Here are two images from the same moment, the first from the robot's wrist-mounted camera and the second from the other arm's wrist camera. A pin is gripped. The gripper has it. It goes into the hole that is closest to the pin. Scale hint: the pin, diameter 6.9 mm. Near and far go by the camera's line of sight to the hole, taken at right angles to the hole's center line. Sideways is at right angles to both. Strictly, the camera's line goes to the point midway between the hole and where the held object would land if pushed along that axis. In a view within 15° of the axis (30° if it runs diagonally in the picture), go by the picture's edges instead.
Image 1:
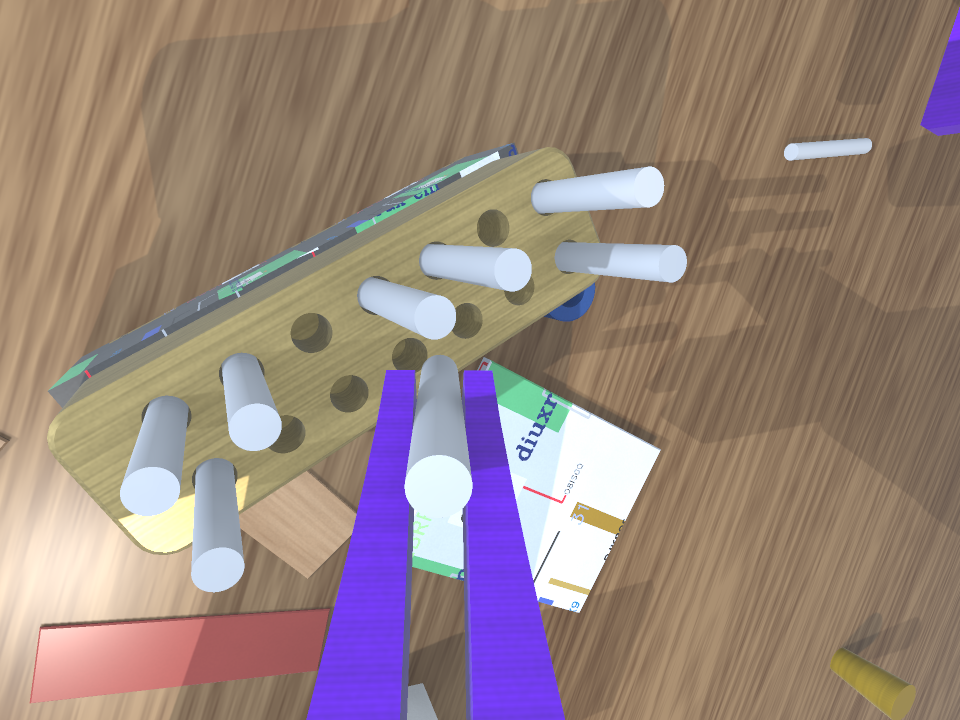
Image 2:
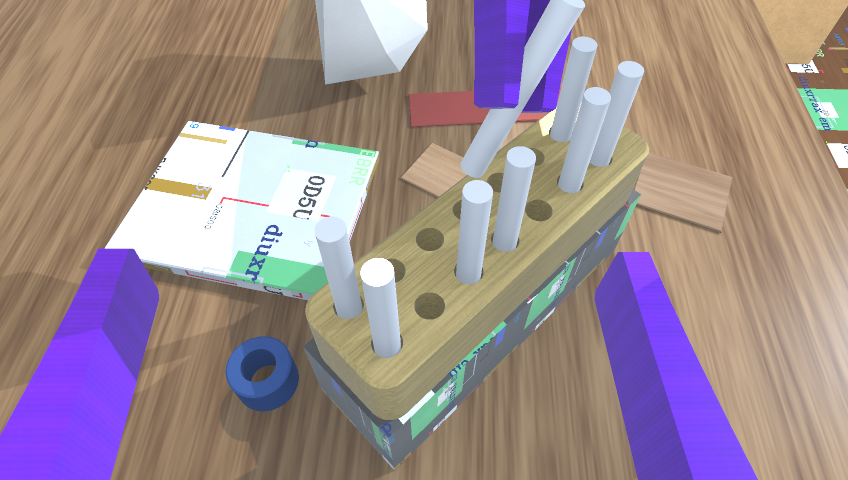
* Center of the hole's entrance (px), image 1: (410, 356)
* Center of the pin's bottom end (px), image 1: (439, 372)
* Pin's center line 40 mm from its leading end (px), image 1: (438, 451)
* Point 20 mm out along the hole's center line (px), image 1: (444, 377)
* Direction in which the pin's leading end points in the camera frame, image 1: [-0.07, -0.21, 0.98]
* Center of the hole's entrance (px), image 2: (466, 209)
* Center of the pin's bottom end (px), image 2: (472, 168)
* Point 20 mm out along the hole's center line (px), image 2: (470, 163)
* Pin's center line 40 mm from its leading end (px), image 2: (546, 39)
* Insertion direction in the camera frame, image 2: [0.00, 0.57, 0.82]
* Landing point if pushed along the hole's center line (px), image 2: (468, 211)
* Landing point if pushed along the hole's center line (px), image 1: (408, 353)
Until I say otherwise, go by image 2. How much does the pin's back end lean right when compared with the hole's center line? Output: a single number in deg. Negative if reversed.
20
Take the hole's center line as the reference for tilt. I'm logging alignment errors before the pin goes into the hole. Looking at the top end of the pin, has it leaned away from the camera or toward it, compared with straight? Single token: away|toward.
away
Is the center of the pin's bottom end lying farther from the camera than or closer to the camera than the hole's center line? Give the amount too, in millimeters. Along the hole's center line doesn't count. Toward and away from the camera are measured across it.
Closer, 0.4 mm
